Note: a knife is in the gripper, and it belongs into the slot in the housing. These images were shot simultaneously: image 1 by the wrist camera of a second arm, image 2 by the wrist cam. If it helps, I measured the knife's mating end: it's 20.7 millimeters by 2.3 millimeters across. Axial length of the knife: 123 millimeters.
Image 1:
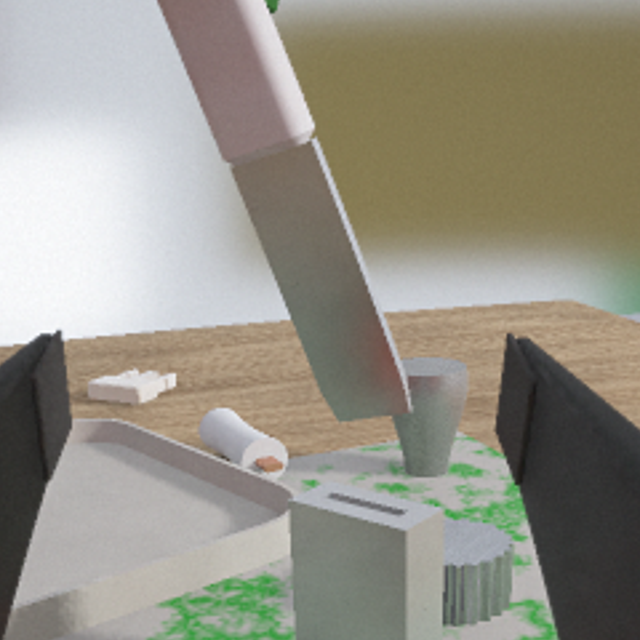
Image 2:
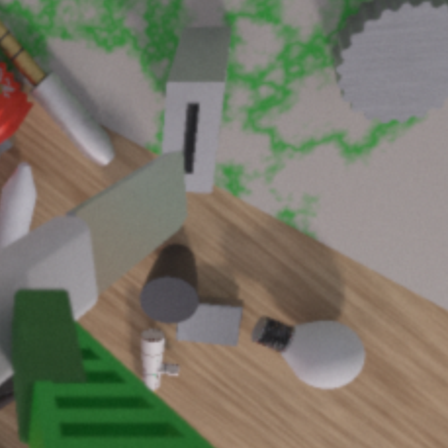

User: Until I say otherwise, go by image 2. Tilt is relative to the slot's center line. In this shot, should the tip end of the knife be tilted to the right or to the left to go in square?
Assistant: It should be tilted to the left.
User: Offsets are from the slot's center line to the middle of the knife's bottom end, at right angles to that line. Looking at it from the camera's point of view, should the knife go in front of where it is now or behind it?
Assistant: front
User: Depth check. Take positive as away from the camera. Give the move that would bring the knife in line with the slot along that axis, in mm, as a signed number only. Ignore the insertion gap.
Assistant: -3
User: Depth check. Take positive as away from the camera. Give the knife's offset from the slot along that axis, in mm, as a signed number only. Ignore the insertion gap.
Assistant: +3
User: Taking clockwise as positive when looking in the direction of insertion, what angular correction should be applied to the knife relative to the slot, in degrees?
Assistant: 11.2°
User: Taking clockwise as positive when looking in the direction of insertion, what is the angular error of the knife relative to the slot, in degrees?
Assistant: -11.2°
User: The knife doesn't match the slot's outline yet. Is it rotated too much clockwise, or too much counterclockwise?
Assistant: It's rotated too much counterclockwise.
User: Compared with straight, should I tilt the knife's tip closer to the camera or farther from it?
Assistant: Closer to the camera.
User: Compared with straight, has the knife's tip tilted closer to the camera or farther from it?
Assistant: Farther from the camera.
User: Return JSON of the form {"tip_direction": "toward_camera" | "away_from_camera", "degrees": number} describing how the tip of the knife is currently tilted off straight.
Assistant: {"tip_direction": "away_from_camera", "degrees": 8.8}
